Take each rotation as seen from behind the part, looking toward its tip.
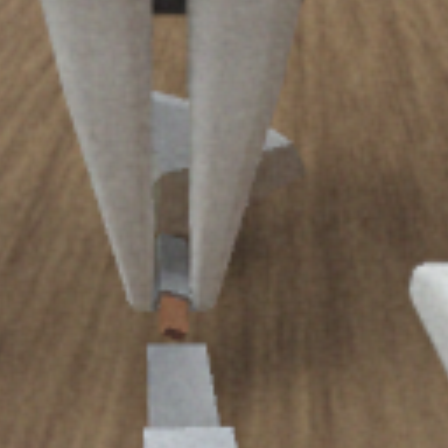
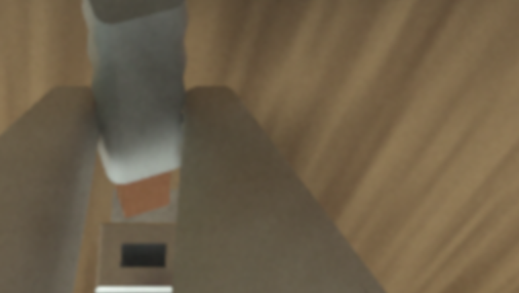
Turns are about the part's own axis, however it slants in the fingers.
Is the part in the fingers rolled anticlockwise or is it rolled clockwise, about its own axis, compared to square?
anticlockwise
